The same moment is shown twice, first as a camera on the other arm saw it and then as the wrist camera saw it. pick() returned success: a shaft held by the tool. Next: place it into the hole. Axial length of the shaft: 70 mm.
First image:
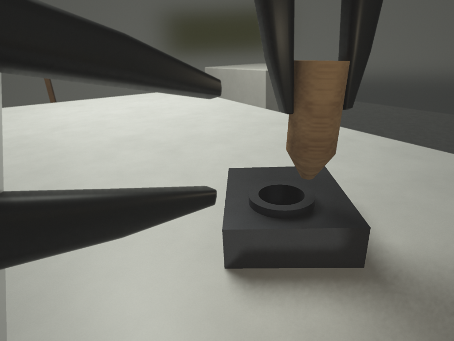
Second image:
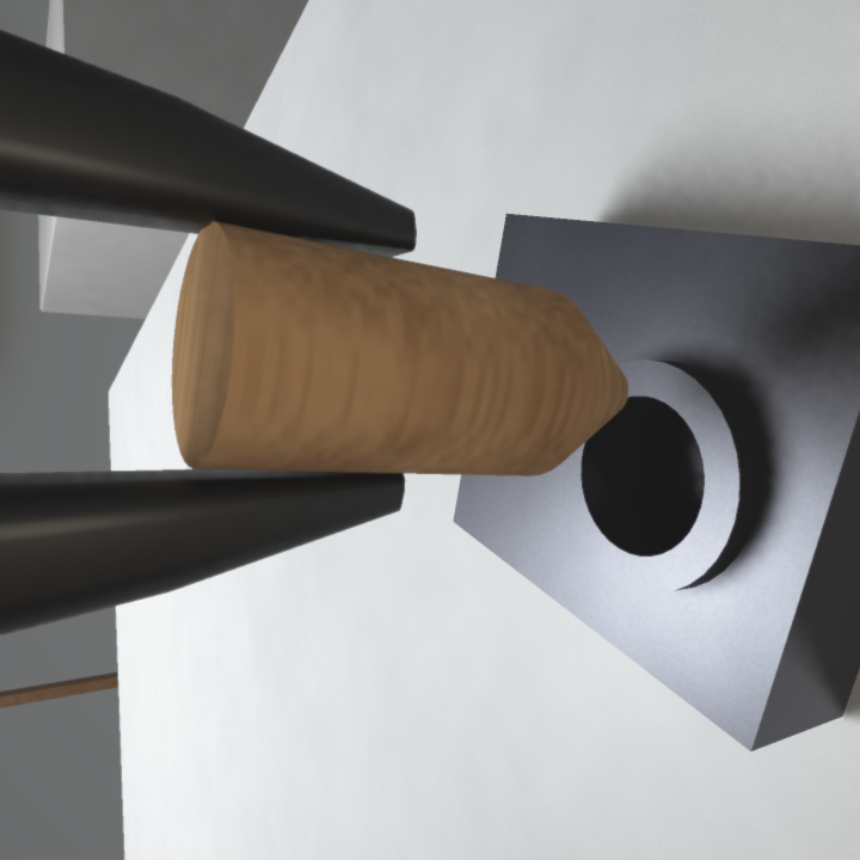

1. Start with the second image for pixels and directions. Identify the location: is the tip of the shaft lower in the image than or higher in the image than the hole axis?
Higher
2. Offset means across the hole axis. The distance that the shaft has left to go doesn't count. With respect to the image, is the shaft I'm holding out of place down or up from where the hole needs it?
up
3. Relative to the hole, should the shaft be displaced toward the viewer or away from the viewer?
Away from the viewer
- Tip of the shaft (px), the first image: (307, 177)
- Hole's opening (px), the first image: (281, 194)
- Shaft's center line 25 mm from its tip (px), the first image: (311, 139)
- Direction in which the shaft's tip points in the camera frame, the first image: [-0.01, 0.93, 0.36]
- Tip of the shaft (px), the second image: (610, 391)
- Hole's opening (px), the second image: (636, 475)
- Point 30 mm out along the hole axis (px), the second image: (510, 482)
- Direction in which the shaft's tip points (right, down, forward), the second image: [0.85, 0.05, 0.52]
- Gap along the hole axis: 12.1 mm
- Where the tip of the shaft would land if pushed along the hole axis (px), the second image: (658, 393)
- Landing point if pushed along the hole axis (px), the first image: (306, 193)
